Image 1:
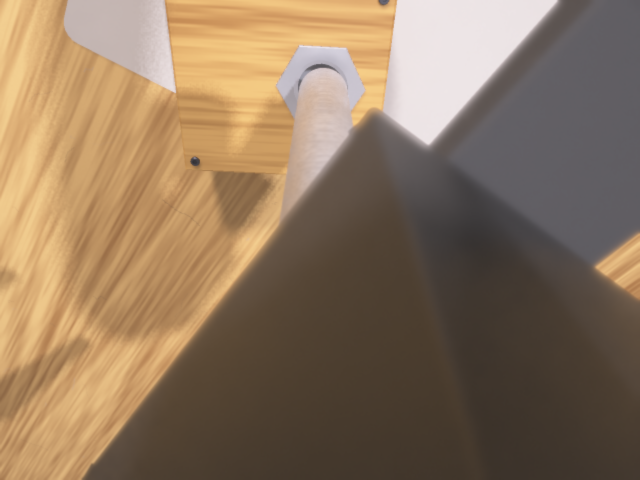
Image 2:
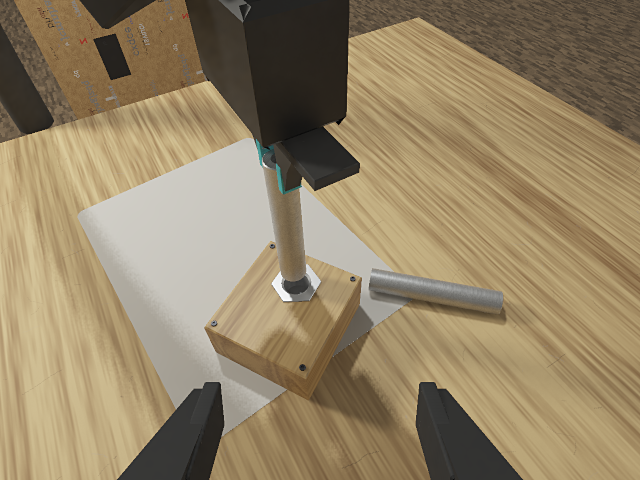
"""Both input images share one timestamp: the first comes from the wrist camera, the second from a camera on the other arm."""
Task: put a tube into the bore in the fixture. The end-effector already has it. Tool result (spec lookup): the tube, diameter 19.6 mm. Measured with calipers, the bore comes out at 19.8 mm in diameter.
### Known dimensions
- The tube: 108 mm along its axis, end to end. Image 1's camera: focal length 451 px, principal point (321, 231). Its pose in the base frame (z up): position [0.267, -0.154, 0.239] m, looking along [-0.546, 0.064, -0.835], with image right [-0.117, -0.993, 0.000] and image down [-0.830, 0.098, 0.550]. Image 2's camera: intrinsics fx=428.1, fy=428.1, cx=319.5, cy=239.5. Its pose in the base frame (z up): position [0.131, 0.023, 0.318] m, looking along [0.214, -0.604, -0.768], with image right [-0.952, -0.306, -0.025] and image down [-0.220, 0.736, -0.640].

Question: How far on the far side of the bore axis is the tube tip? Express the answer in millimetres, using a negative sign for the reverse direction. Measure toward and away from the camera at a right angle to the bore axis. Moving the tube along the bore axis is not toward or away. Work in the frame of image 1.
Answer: -1.9
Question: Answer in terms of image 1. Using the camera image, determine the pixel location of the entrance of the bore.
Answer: (320, 88)
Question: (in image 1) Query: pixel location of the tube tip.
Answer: (323, 92)
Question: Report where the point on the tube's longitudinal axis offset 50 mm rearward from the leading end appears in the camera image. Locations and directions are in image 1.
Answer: (323, 139)
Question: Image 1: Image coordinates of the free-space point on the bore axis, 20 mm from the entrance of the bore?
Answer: (320, 103)
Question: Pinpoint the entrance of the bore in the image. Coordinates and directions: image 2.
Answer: (296, 282)
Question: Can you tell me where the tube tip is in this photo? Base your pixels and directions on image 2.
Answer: (293, 270)
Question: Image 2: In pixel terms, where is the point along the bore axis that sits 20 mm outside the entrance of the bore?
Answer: (294, 267)
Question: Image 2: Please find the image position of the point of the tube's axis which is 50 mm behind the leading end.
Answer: (287, 226)
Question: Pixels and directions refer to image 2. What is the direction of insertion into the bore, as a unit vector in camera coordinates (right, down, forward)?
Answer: [0.02, 0.64, 0.77]
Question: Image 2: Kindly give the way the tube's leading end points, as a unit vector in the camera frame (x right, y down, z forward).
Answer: [0.03, 0.64, 0.77]
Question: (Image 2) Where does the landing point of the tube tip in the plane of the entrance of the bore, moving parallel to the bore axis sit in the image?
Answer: (294, 280)
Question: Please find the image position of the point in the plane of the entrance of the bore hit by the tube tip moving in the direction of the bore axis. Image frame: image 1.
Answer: (323, 84)
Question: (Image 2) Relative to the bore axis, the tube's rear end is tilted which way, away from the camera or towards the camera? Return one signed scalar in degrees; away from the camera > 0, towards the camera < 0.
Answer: 0
